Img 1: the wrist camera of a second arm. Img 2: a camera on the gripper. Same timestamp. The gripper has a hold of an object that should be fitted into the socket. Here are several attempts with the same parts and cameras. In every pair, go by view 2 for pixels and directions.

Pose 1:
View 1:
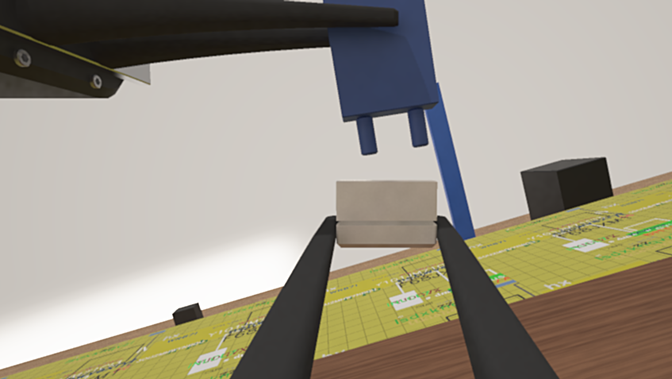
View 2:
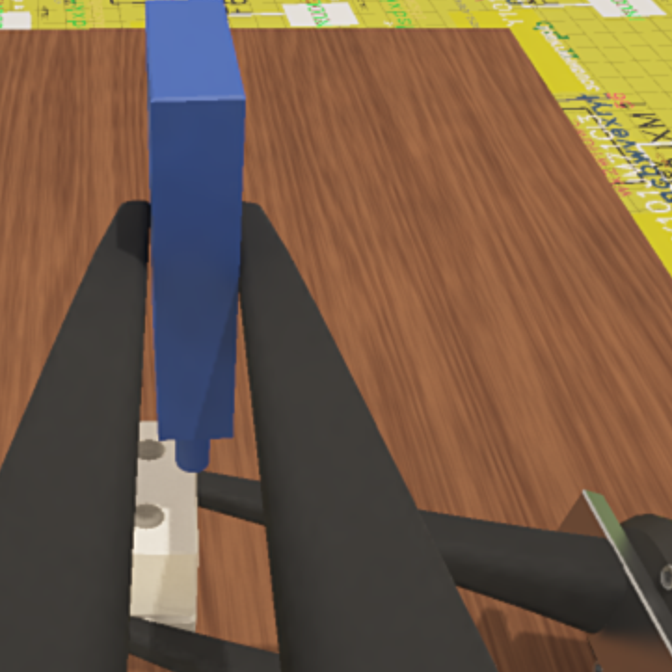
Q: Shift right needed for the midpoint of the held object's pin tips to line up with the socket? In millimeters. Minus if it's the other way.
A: -7.3
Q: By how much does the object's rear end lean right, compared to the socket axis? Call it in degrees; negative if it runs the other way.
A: -1
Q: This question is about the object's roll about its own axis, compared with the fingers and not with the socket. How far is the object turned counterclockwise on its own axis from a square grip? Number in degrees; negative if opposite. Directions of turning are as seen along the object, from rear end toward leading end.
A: 3
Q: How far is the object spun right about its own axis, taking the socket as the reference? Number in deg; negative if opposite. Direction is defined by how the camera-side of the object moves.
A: 3
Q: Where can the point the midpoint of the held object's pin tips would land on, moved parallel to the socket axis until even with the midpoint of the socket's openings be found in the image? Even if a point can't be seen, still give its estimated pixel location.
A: (188, 470)
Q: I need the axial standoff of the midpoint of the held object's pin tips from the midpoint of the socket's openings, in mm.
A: 10.5 mm

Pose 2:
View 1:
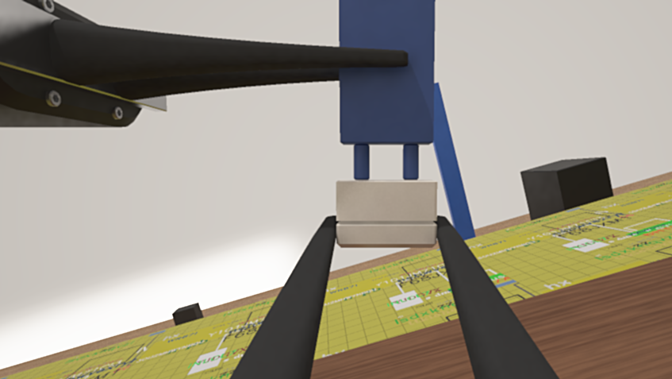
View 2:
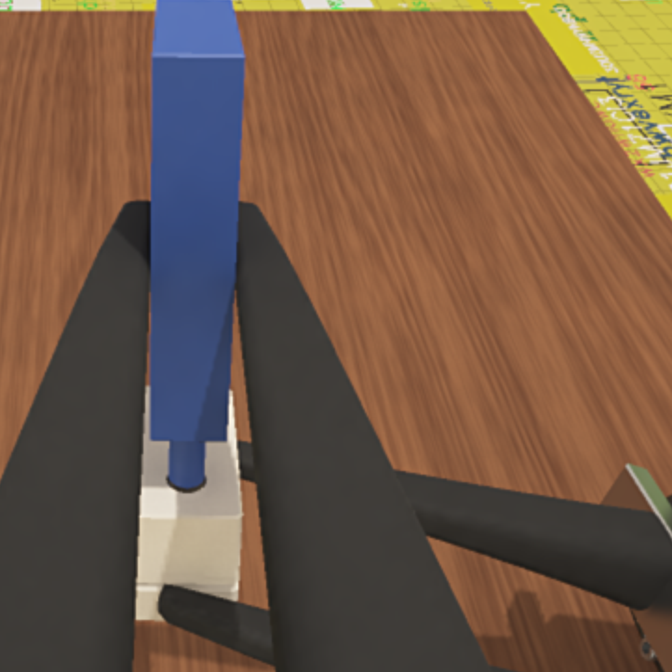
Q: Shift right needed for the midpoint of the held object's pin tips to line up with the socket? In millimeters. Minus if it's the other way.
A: 0.0
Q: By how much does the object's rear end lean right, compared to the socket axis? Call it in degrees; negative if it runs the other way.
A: 0
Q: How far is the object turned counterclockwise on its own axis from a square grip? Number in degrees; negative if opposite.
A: 0
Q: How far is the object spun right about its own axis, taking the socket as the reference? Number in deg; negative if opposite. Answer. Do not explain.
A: 0
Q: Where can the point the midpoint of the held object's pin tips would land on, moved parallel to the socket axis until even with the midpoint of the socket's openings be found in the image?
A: (185, 444)
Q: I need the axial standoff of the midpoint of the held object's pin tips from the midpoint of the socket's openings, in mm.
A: 0.2 mm

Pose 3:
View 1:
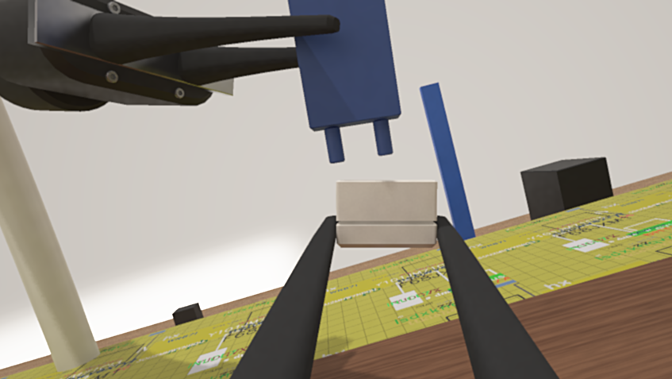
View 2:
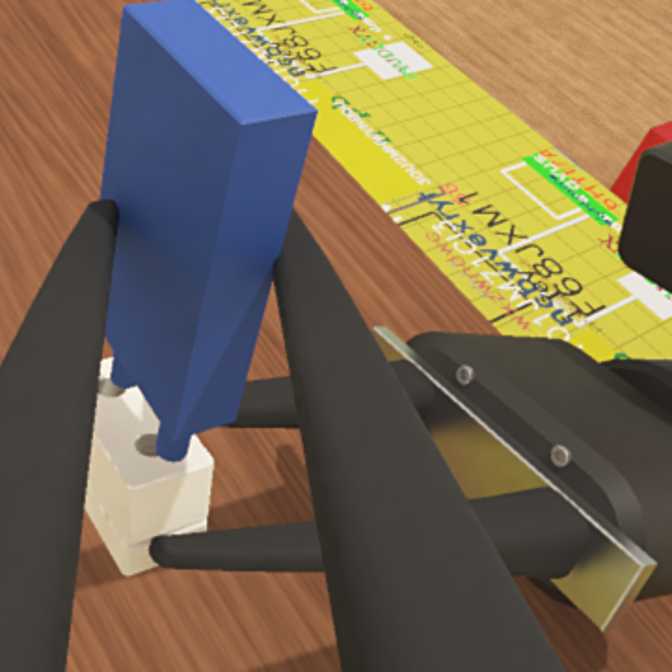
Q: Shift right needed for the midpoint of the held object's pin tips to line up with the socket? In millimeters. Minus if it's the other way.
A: -3.1
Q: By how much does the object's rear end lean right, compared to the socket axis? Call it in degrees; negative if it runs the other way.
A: 5
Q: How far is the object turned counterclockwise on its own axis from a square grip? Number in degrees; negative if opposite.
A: 29
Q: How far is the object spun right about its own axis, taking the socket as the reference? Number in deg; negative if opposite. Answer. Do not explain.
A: 2
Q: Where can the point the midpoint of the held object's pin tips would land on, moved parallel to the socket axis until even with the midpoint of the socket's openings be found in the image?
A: (145, 446)
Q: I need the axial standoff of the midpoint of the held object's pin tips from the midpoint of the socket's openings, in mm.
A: 7.9 mm

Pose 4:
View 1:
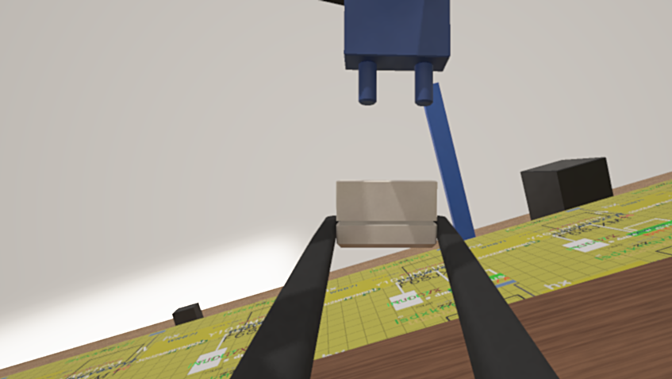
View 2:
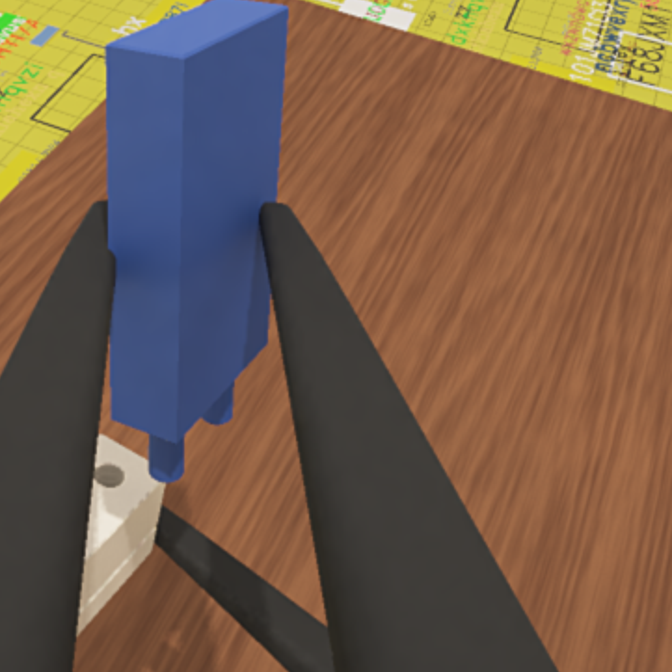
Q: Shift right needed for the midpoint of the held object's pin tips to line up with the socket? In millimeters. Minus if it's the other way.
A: -17.9
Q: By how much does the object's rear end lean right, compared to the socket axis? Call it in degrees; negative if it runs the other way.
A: -8
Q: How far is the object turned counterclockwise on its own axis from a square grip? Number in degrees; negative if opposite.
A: -29
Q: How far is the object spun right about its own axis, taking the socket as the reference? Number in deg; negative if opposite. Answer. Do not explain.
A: 2
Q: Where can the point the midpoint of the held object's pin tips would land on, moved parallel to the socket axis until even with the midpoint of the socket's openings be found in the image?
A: (170, 542)
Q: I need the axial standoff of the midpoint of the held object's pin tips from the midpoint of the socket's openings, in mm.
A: 24.8 mm

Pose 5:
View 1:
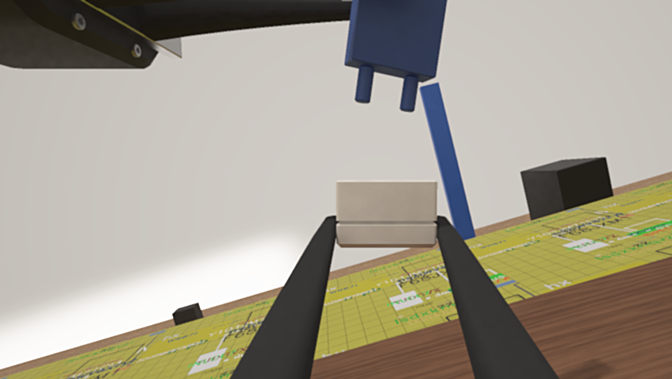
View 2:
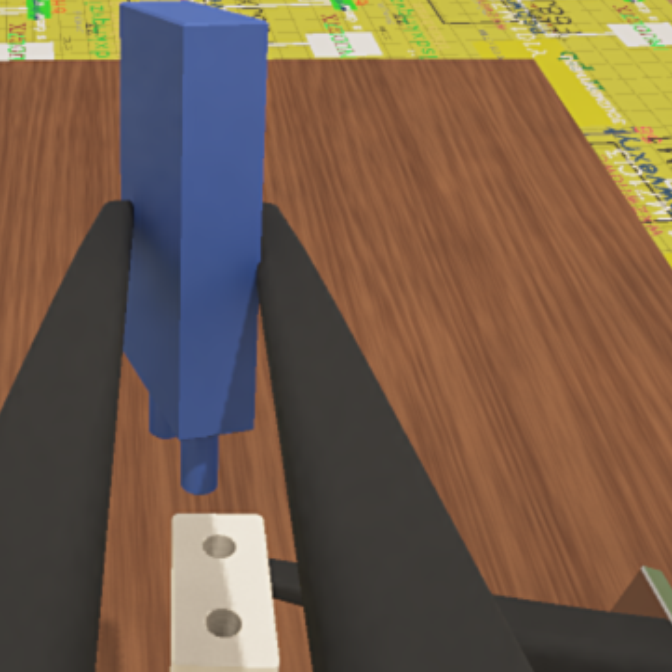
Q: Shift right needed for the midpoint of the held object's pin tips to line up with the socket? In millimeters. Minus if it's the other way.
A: 7.7
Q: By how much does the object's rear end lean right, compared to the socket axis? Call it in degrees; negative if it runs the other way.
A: -1
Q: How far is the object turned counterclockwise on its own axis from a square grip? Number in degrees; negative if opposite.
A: 18
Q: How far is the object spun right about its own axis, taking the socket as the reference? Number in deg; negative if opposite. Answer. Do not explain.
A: 18
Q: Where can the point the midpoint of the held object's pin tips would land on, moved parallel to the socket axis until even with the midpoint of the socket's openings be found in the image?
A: (178, 582)
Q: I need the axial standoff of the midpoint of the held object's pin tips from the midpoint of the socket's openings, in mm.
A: 27.8 mm
